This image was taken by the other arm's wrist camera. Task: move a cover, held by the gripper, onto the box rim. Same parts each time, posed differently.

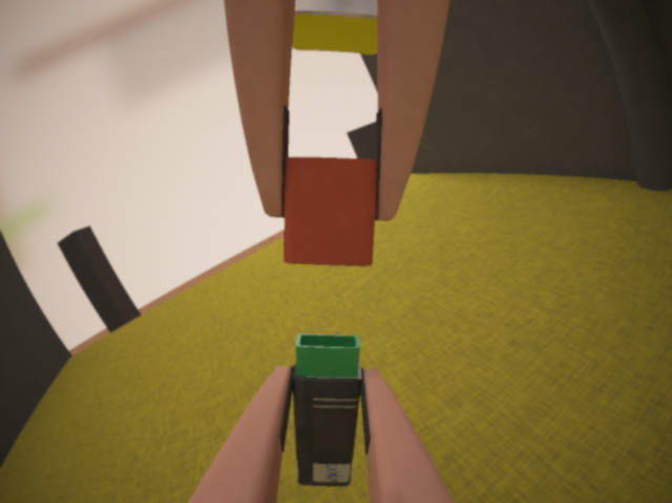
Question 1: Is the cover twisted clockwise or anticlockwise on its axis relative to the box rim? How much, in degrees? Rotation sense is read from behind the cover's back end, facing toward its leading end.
0°
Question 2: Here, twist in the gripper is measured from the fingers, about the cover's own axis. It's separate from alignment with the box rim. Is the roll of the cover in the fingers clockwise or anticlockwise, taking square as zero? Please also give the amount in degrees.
0°
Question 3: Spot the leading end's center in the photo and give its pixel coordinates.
x=328, y=261
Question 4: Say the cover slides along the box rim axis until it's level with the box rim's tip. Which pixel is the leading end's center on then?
x=325, y=344
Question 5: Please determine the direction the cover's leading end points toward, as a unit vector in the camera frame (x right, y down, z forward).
[-0.04, 0.99, 0.17]

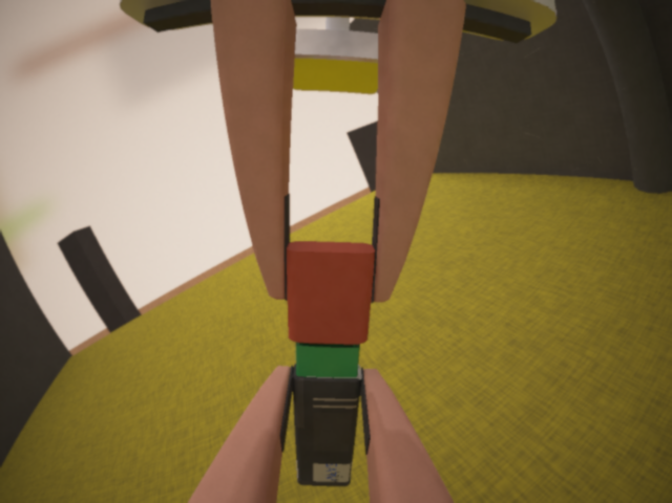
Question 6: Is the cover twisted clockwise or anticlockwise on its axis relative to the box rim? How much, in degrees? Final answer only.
0°
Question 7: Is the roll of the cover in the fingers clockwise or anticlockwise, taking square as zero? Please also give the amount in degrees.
0°
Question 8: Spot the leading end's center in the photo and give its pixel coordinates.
x=328, y=333
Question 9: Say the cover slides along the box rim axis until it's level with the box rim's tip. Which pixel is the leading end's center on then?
x=327, y=340
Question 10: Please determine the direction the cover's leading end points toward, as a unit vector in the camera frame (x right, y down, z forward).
[-0.03, 0.96, 0.26]

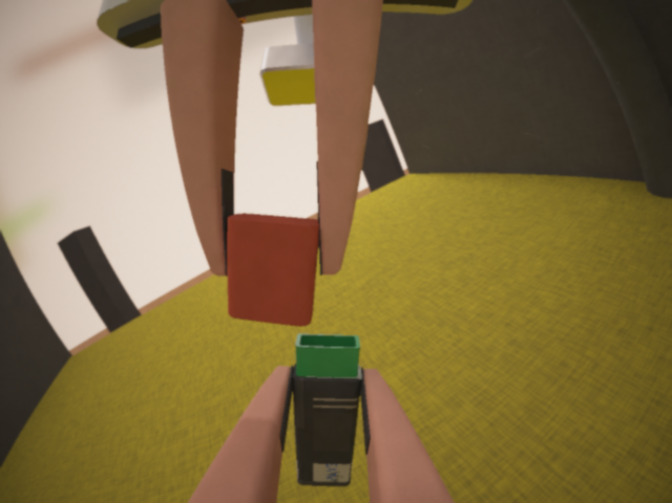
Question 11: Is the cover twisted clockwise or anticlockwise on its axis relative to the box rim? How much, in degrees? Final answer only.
Clockwise, 2°
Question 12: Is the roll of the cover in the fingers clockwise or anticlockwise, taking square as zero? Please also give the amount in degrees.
Anticlockwise, 2°
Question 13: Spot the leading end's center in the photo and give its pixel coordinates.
x=271, y=313
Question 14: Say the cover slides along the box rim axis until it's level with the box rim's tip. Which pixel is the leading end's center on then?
x=272, y=345
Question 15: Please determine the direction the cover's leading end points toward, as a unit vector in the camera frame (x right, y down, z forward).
[-0.09, 0.96, 0.26]

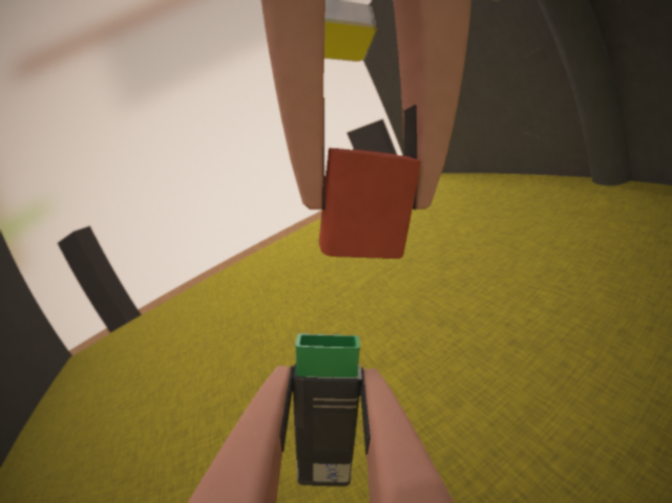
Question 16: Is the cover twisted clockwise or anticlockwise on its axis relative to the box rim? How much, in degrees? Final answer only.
Anticlockwise, 9°
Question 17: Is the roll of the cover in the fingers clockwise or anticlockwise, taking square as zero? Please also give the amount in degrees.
0°
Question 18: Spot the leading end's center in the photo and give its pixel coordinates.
x=360, y=249
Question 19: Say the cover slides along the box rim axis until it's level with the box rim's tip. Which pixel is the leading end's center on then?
x=355, y=337
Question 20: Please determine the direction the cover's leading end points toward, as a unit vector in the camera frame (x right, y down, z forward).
[-0.10, 0.92, 0.39]

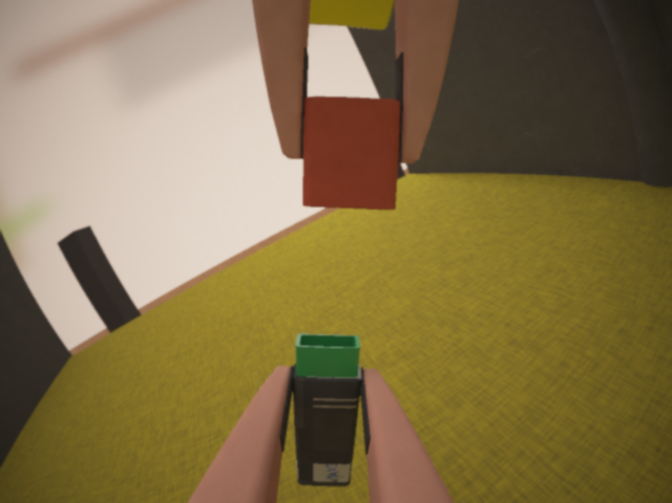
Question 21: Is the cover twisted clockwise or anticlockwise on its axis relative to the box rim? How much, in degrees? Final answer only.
Clockwise, 2°
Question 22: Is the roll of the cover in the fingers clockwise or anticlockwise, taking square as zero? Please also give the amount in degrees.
Clockwise, 2°
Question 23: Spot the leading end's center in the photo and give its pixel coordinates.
x=348, y=205
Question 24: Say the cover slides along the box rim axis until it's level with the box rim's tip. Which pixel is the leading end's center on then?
x=342, y=345
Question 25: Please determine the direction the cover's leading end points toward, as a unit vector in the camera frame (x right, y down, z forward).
[-0.03, 0.96, 0.26]

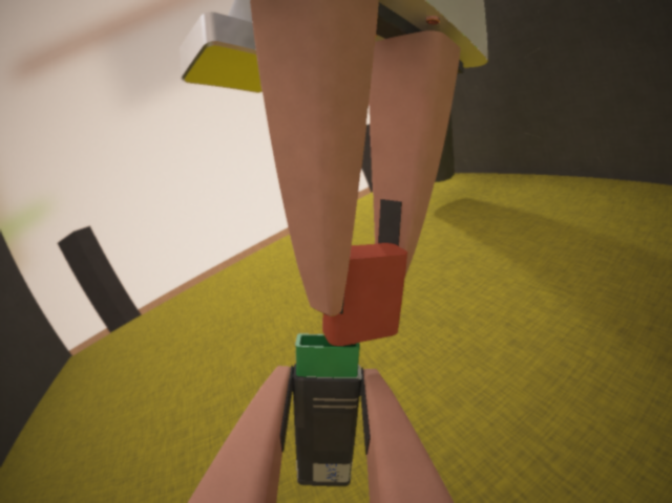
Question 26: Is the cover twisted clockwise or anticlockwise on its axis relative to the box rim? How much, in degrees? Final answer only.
Anticlockwise, 19°
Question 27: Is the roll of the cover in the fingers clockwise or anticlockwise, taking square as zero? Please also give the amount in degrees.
Clockwise, 26°
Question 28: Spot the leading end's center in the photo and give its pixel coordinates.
x=360, y=331
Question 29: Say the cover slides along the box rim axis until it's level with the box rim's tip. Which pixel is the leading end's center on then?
x=360, y=333
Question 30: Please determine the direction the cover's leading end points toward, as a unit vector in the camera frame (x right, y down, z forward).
[-0.03, 0.95, 0.31]

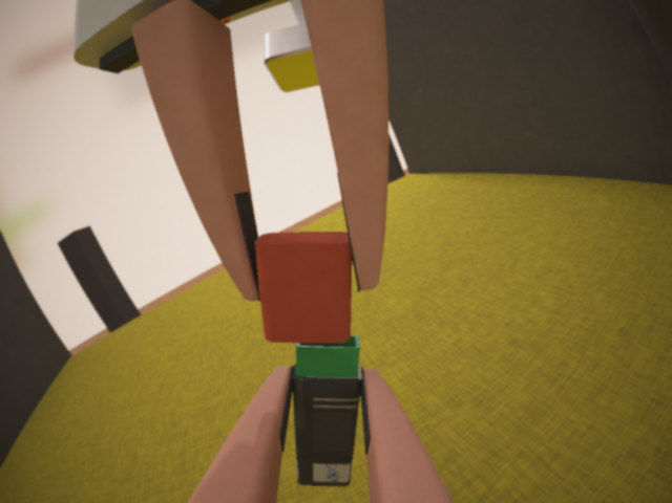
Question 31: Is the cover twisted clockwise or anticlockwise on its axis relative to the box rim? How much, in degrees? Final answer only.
Anticlockwise, 1°
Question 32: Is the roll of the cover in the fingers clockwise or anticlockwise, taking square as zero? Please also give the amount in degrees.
Anticlockwise, 11°
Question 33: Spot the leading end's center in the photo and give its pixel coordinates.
x=307, y=331
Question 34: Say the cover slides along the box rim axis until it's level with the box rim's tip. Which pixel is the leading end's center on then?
x=307, y=351
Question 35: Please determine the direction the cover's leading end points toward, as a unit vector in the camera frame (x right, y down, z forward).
[0.01, 0.95, 0.30]

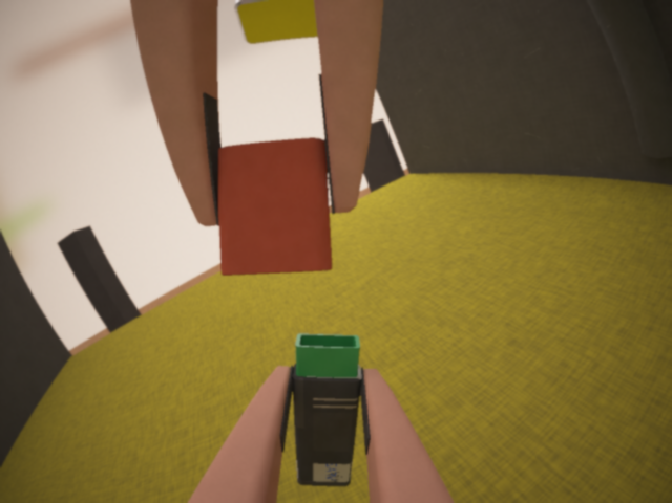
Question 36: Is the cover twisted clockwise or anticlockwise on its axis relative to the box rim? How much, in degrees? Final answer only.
0°
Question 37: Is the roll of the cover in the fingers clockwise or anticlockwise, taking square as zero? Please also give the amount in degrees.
Anticlockwise, 1°
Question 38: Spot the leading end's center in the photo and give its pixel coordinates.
x=277, y=271
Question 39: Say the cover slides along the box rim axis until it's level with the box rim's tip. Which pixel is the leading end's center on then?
x=282, y=380
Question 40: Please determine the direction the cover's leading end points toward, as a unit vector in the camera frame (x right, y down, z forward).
[0.05, 1.00, 0.00]
